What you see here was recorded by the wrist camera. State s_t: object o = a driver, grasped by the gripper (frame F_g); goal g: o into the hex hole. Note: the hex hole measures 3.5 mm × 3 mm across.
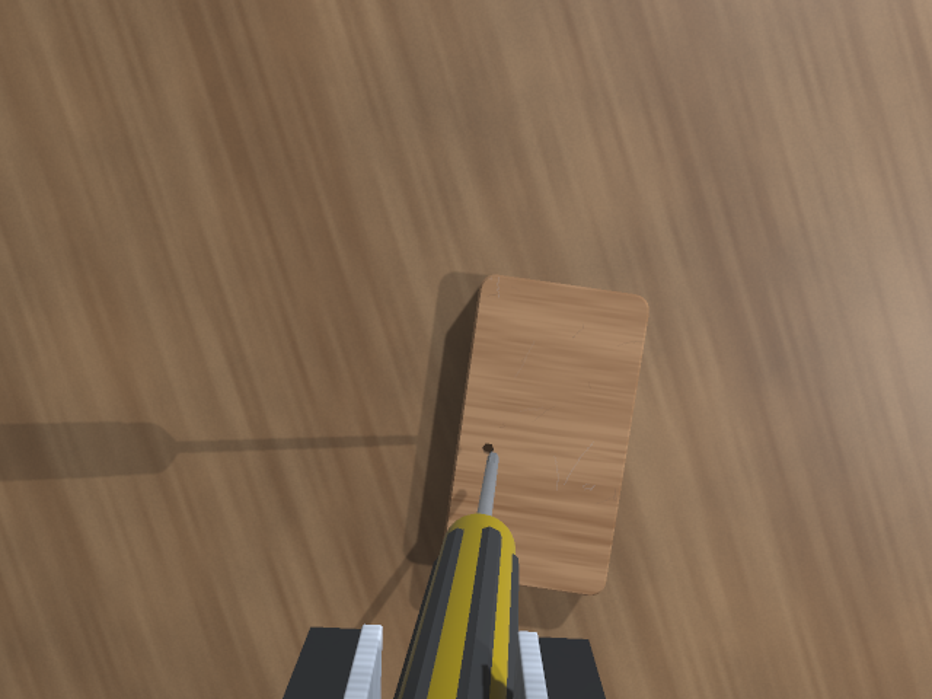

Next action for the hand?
Swing the driver's tail end 4° right and 4° toward the top of the picture, pivoting on its tip. Twist it 5° clockwise, as seen from its tail end. Move the driver 1.3 mm left. Then guide it straight in.
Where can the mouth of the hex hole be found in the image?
(487, 448)
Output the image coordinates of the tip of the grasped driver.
(493, 457)
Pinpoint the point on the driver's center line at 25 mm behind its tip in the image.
(488, 487)
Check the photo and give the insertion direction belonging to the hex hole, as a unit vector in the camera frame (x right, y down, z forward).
[0.02, -0.07, 1.00]
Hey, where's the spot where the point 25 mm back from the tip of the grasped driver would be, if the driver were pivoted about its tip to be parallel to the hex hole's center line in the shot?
(495, 480)
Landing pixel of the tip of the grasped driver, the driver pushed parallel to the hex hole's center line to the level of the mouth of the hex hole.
(492, 449)
